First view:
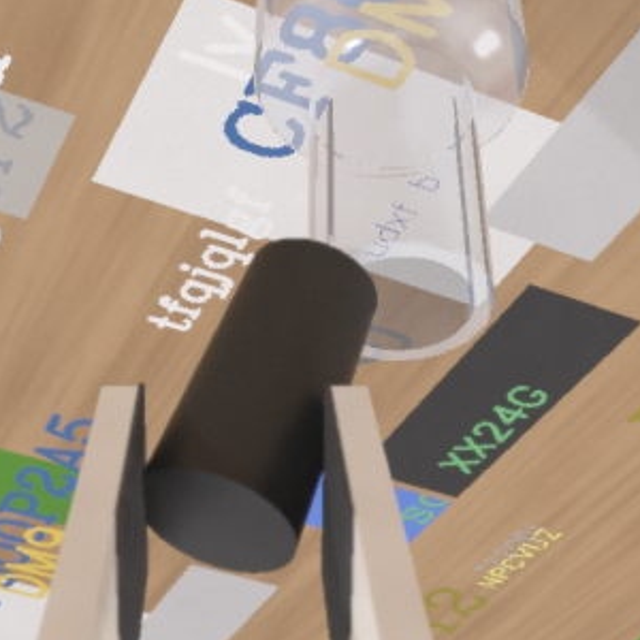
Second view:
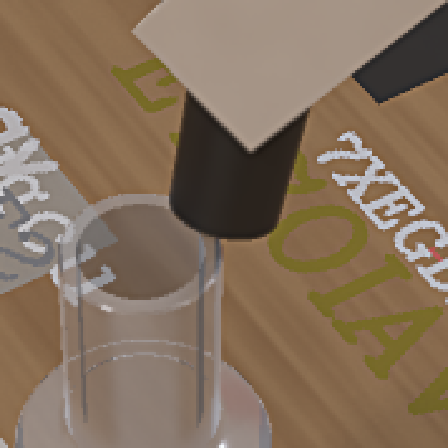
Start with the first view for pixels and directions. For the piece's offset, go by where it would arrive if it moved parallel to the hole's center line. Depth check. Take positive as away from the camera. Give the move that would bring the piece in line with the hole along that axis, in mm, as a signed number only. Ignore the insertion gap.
+7
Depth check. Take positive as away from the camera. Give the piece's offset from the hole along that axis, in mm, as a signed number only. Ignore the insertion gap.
-7
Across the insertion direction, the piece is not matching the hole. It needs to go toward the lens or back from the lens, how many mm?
Back from the lens, 7 mm.
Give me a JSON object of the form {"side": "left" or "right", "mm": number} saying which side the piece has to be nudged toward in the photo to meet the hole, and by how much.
{"side": "right", "mm": 10}
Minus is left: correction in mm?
10 mm
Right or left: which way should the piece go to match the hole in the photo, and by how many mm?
Right, 10 mm
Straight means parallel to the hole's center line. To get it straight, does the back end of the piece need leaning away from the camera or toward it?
Away from the camera
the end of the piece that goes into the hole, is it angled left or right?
right
